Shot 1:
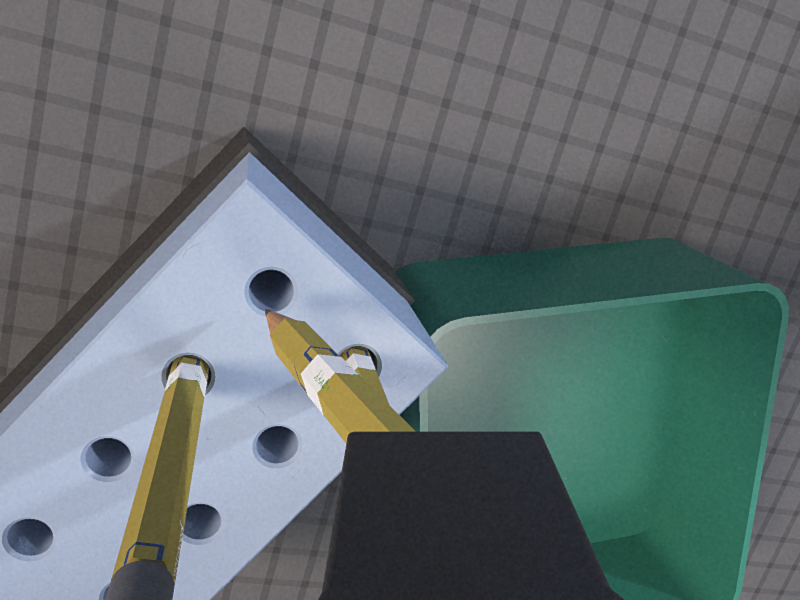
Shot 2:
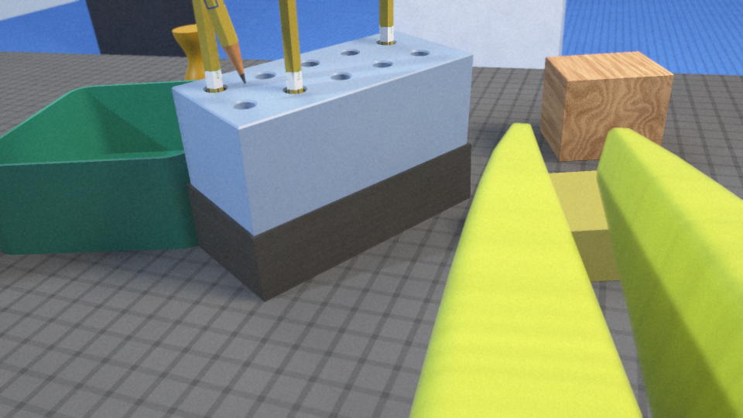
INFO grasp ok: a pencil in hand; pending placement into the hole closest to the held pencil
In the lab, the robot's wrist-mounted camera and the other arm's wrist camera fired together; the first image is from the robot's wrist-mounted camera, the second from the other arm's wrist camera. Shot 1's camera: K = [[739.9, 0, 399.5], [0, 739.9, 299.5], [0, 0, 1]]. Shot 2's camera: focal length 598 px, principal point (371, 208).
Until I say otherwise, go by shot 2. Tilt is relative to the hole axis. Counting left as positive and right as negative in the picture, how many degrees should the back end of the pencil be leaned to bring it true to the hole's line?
-13°
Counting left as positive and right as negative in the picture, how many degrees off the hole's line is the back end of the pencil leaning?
13°
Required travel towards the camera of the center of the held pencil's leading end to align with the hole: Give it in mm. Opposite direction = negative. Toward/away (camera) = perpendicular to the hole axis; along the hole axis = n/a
+0.8
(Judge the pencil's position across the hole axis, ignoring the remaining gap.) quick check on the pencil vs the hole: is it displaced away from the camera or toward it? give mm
away from the camera, 0.8 mm
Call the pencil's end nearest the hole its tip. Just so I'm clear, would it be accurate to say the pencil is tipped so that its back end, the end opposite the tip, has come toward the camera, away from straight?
No
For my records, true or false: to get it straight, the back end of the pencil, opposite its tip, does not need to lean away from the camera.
True
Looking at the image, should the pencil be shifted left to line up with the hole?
Yes
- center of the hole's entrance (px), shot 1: (271, 292)
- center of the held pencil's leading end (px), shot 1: (266, 310)
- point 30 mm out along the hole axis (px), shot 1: (274, 340)
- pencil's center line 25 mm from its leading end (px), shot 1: (302, 351)
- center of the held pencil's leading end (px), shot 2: (245, 83)
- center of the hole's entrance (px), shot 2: (244, 104)
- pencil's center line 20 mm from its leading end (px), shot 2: (227, 37)
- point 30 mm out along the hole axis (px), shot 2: (234, 34)
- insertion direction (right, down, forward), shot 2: [0.02, 0.85, 0.53]
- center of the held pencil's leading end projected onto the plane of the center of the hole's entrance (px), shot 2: (247, 103)
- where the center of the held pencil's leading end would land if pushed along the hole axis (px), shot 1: (266, 297)
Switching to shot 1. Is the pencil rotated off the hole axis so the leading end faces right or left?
left
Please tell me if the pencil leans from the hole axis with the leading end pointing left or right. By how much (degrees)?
14° left
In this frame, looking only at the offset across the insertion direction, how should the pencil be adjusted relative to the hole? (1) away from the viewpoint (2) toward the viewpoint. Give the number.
2
